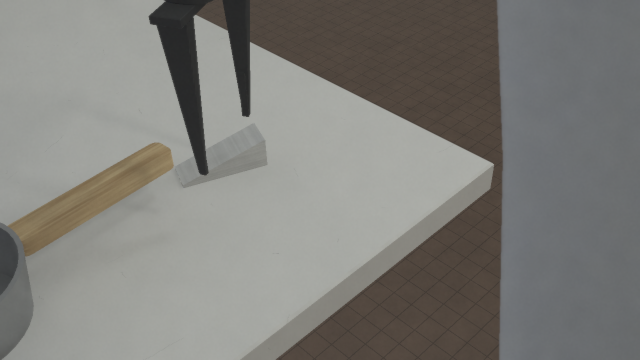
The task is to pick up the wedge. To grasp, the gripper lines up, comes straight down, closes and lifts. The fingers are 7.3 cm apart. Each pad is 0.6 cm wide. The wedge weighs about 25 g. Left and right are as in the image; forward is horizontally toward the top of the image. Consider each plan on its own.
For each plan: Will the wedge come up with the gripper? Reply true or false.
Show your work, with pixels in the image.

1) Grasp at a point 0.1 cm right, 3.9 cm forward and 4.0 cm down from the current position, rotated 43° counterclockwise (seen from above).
Open fingertips: [223, 131] and [253, 178]
Their height above the table: 0.9 cm
Way in: clear.
The fingers overlap it by 1.1 cm from their tips.
Width at the pads: 2.6 cm
Once gripped, the pads press on it head-on.
Weight: about 25 g
Center of mass: [231, 155], 0.6 cm horizontally from the middle of where it's gripped
The pads can hold that.
Answer: true

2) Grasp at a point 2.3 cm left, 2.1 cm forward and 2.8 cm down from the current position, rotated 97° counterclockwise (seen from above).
Open fingertips: [161, 152] and [248, 161]
Their height above the table: 2.1 cm
Way in: clear.
Between the pads: nothing. They close 0.7 cm short of it.
Answer: false

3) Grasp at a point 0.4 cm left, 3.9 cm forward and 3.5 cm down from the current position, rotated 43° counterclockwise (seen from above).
Open fingertips: [217, 127] and [246, 175]
Their height above the table: 1.4 cm
Way in: clear.
The fingers overlap it by 0.5 cm from their tips.
Width at the pads: 2.6 cm
Once gripped, the pads press on it head-on.
Weight: about 25 g
Center of mass: [231, 155], 0.1 cm horizontally from the middle of where it's gripped
The pads can hold that.
Answer: true

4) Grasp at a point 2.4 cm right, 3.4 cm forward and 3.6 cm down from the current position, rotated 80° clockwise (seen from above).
Open fingertips: [221, 150] and [309, 156]
Their height above the table: 1.3 cm
Way in: a finger hits the wedge at [221, 146].
Answer: false

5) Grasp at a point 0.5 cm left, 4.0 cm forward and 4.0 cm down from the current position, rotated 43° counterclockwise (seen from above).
Open fingertips: [216, 130] and [245, 178]
Their height above the table: 1.0 cm
Way in: clear.
The fingers overlap it by 0.9 cm from their tips.
Width at the pads: 2.6 cm
Once gripped, the pads press on it head-on.
Weight: about 25 g
Center of mass: [231, 155], 0.1 cm horizontally from the middle of where it's gripped
The pads can hold that.
Answer: true
